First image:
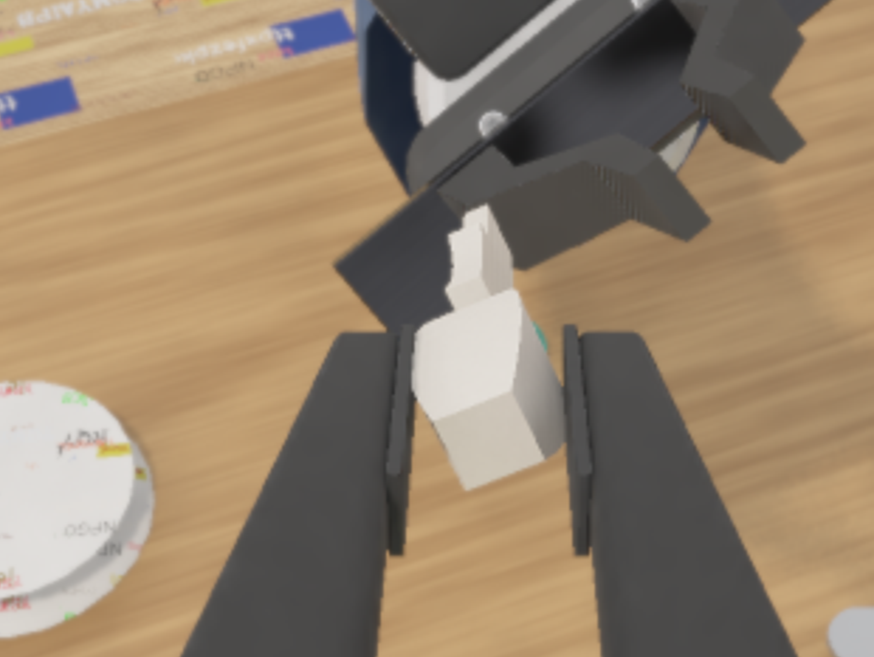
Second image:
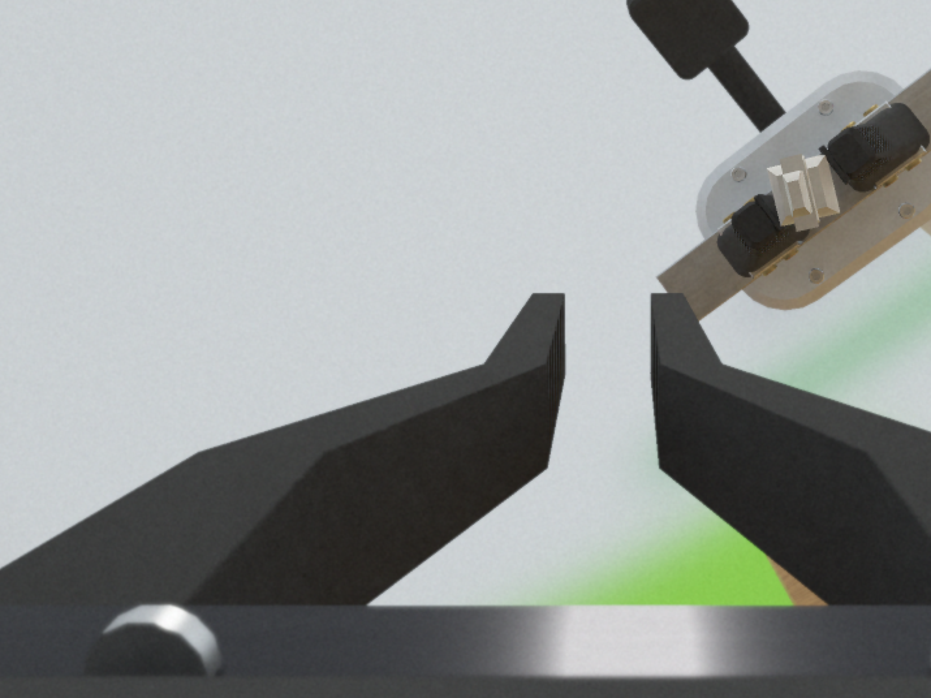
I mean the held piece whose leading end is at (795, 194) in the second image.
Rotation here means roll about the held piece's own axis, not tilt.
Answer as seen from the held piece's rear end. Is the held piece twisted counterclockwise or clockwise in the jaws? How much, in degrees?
counterclockwise, 24°
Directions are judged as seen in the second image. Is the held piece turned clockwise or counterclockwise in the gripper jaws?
clockwise
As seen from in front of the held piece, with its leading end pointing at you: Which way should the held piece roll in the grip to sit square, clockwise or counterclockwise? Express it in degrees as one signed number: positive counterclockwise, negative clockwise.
+24
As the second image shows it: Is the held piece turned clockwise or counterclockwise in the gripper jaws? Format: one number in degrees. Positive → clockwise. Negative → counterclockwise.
+24
